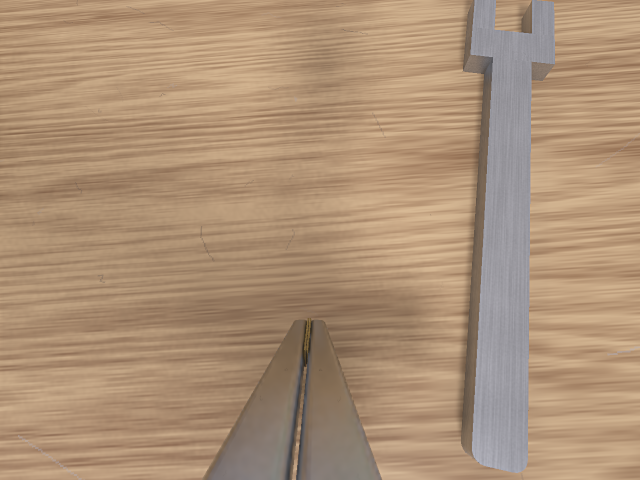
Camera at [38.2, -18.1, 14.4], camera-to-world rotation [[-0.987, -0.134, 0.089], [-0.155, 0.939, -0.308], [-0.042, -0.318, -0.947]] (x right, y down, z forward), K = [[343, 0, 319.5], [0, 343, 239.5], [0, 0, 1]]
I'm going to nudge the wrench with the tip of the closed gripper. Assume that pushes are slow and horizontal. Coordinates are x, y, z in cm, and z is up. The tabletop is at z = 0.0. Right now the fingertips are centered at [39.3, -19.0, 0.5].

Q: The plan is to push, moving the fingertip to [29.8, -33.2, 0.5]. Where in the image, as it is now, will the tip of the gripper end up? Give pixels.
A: [544, 67]

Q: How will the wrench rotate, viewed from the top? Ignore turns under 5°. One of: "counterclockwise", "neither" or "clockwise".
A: clockwise
